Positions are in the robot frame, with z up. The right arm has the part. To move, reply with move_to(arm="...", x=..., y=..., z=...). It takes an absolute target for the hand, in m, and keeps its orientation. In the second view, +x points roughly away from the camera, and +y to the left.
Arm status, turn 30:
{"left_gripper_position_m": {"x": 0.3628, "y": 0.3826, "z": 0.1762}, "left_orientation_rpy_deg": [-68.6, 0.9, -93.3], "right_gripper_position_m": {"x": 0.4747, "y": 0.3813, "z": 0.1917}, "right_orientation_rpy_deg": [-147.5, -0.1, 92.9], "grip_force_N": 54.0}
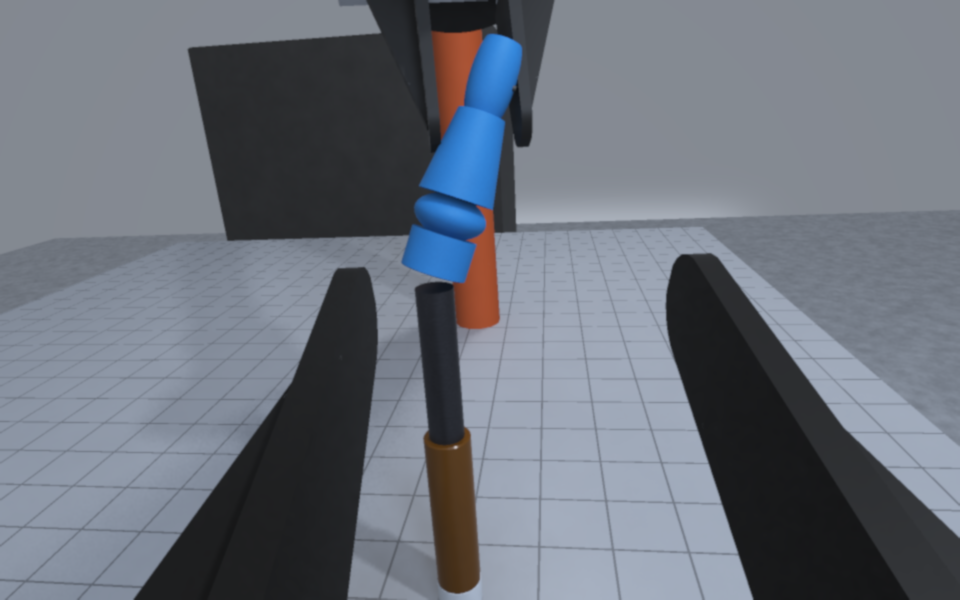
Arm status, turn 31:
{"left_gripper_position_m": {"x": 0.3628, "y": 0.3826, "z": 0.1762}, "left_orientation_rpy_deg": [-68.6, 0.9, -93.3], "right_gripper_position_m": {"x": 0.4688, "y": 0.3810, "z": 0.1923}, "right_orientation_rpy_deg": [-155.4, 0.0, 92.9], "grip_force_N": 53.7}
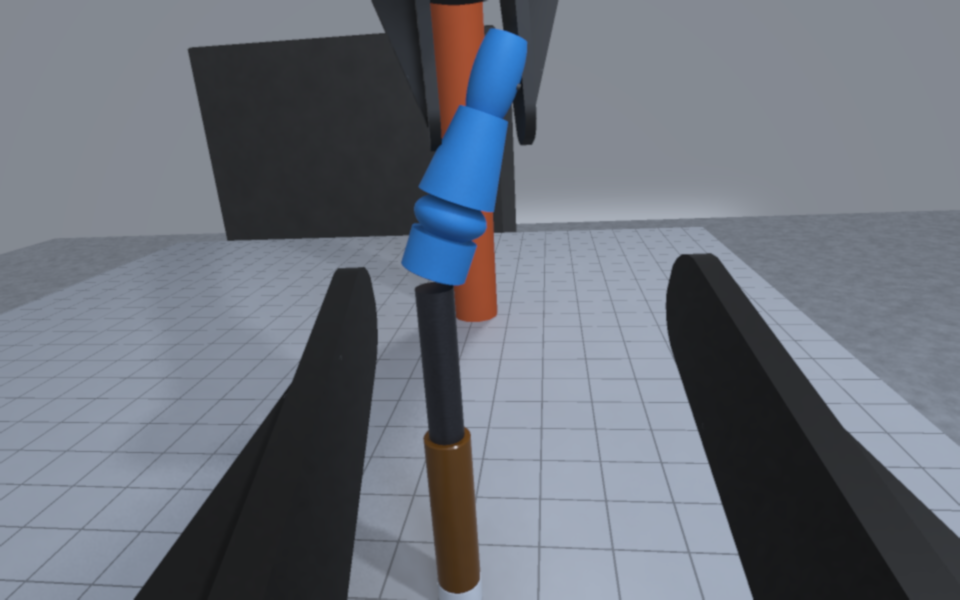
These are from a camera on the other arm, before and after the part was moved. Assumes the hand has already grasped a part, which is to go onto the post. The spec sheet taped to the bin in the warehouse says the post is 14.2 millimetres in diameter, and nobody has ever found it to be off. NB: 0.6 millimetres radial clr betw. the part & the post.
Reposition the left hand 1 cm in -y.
move_to(arm="left", x=0.3628, y=0.3726, z=0.1762)
